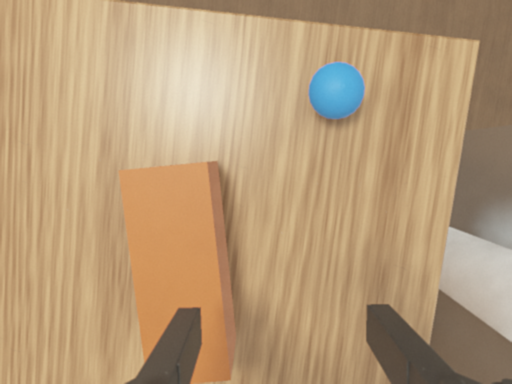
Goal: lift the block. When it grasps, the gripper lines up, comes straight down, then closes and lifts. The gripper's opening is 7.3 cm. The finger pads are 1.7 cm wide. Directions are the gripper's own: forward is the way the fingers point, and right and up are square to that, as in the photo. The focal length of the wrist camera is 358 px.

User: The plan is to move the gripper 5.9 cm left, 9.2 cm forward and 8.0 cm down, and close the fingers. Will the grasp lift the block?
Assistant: No

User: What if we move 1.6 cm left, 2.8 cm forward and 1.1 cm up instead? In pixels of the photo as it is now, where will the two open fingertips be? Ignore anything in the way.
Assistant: [179, 280] and [320, 278]

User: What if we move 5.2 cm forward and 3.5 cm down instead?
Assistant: [217, 339] and [339, 337]
